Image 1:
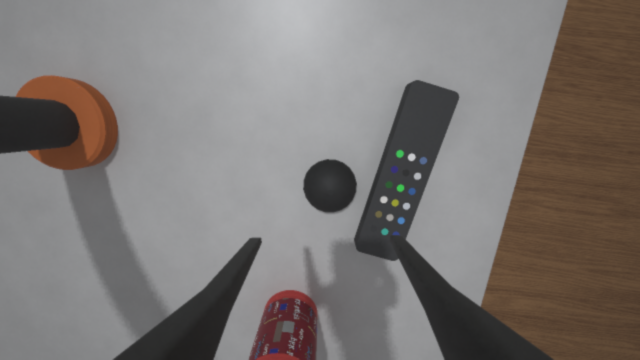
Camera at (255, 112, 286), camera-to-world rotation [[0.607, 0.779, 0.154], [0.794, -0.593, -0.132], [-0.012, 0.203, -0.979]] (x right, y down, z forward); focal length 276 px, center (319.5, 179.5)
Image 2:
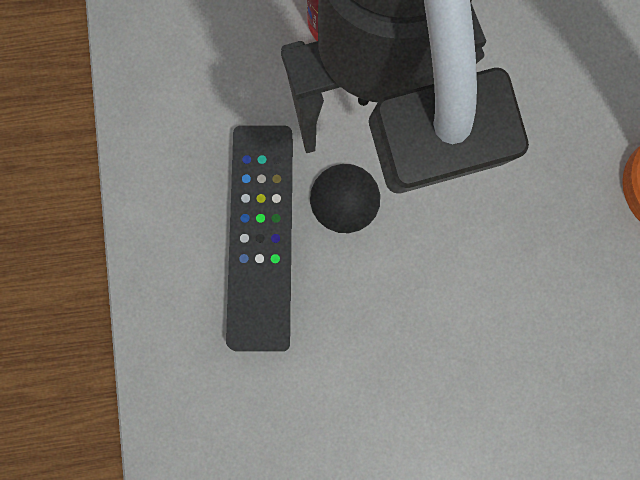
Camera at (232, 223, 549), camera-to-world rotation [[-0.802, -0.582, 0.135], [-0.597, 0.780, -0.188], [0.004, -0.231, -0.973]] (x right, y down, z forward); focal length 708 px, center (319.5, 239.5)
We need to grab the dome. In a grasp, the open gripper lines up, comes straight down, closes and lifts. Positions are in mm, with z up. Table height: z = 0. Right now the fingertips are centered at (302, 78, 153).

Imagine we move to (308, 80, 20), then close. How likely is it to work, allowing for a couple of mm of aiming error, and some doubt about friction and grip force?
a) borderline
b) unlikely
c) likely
b

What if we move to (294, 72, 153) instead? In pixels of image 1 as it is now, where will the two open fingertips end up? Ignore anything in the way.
(242, 234) and (370, 232)

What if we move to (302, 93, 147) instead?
(286, 219) and (410, 217)
